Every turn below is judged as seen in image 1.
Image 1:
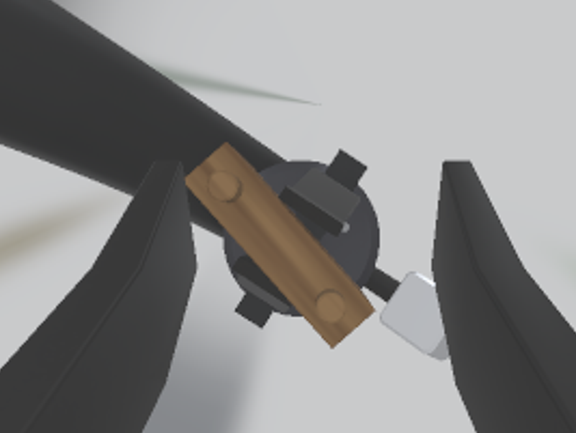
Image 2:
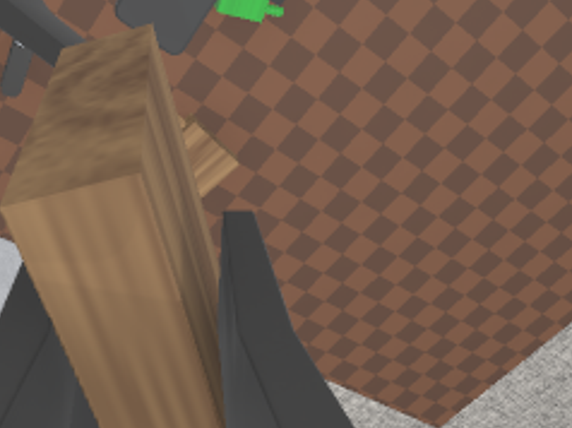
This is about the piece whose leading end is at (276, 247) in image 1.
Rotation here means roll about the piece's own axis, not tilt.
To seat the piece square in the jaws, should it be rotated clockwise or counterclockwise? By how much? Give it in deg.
15.4° counterclockwise
